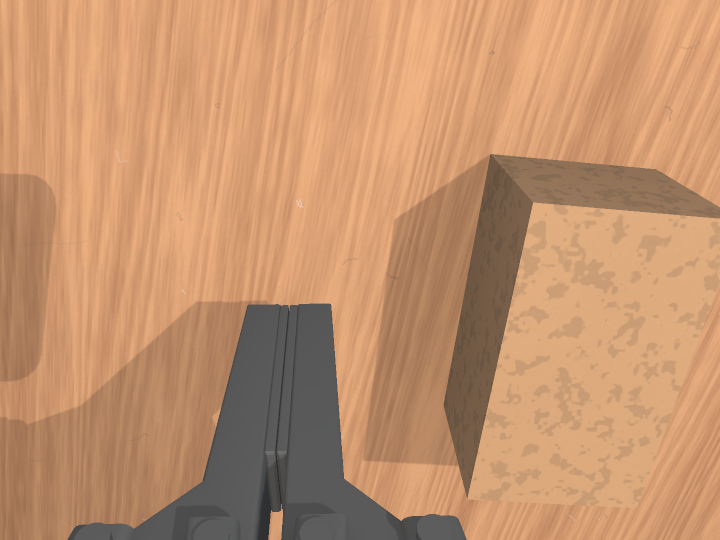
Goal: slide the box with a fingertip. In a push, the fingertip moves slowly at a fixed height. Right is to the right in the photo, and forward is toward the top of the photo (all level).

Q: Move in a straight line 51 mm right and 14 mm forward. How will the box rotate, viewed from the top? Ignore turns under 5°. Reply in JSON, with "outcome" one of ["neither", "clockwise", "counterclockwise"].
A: {"outcome": "clockwise"}

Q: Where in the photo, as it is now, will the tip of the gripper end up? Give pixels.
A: (547, 265)

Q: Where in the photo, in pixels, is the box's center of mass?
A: (563, 330)

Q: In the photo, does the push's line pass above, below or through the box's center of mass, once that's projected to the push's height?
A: Above it
